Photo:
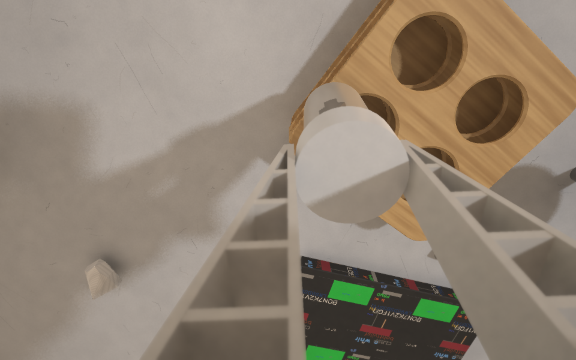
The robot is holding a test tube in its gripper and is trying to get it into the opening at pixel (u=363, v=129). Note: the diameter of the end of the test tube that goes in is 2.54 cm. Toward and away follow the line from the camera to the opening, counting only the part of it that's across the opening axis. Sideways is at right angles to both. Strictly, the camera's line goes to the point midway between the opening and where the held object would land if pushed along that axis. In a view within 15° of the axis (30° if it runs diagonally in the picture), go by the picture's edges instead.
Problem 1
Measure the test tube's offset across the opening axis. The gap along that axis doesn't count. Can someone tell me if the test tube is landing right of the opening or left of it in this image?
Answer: It's landing left of it.

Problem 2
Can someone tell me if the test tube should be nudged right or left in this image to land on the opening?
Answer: It should be nudged right.

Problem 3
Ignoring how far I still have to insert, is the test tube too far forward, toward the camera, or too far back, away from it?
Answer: It's too far forward.

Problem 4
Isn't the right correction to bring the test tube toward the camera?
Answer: No

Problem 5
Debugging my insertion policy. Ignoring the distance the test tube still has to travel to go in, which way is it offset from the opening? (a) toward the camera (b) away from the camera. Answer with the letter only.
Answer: a

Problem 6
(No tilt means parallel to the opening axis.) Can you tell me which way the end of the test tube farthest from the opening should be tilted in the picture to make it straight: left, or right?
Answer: Right
